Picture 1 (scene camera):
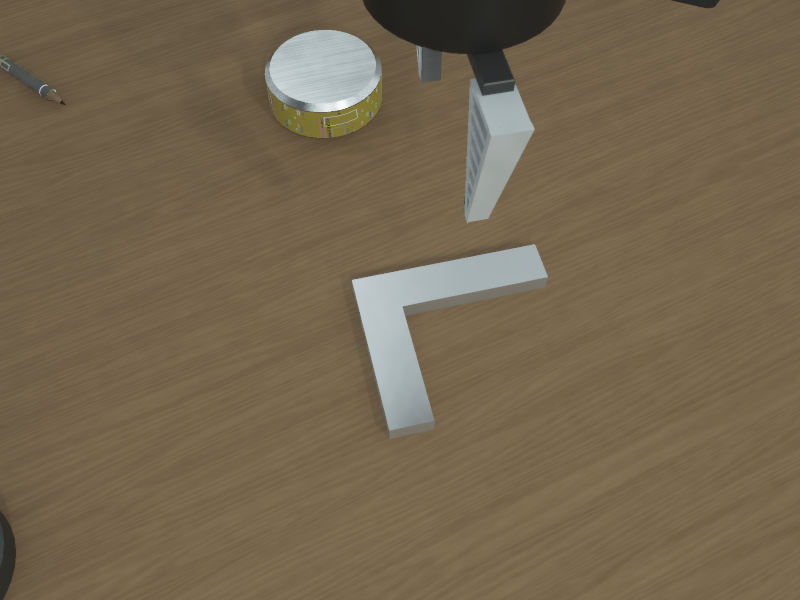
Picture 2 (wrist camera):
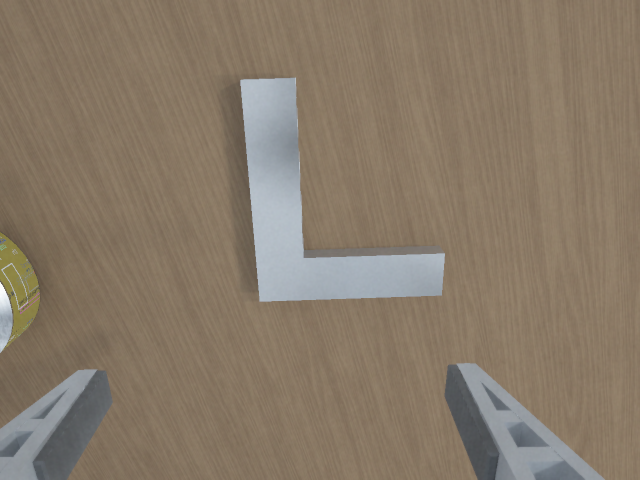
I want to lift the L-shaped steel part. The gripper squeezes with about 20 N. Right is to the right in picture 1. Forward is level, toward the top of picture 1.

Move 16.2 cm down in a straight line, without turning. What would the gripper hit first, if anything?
The table
